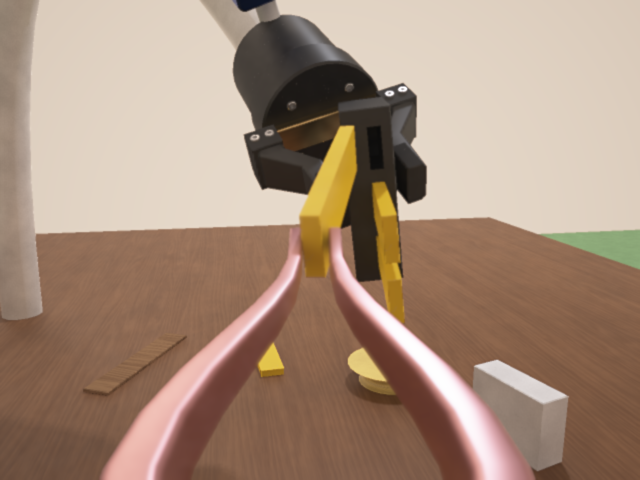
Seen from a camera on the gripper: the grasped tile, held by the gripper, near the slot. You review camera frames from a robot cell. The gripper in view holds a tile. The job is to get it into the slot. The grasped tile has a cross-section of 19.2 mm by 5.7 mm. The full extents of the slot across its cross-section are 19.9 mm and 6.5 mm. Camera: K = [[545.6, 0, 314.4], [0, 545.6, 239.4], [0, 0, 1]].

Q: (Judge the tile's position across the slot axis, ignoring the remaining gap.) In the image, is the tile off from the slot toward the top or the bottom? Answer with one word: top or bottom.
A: top
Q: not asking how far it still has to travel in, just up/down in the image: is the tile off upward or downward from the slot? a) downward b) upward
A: b
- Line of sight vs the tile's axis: 18°
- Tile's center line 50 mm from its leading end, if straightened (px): (351, 172)
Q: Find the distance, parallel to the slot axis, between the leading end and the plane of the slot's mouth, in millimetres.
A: Hard to tell from nearly end-on: probably 11 to 37 mm. A side view would help.
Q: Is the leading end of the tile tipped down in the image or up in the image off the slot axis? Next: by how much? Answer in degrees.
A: Up, 8°
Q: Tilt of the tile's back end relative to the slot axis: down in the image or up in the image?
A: Down
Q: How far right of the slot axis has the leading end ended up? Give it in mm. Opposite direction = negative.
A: -12.8
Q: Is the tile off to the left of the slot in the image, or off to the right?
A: It's off to the left.
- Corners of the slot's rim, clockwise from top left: (366, 127), (380, 125), (384, 168), (370, 170)
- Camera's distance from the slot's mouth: 25.5 cm
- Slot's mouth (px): (375, 148)
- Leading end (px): (348, 148)
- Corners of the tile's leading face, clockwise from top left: (340, 126), (353, 125), (356, 169), (343, 170)
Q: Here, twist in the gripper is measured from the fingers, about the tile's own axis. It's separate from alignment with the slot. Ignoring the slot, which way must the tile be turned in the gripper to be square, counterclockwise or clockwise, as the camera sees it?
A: It must be turned clockwise in the gripper.
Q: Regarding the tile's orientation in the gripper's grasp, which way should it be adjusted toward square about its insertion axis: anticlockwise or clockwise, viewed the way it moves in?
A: Clockwise
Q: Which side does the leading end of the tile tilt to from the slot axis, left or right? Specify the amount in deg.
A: Right, 7°
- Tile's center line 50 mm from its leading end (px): (332, 192)
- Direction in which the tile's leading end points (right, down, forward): [0.16, -0.45, 0.88]
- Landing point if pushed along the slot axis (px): (347, 141)
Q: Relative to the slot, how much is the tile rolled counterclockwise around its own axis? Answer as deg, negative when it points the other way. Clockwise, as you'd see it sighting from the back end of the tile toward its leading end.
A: -2
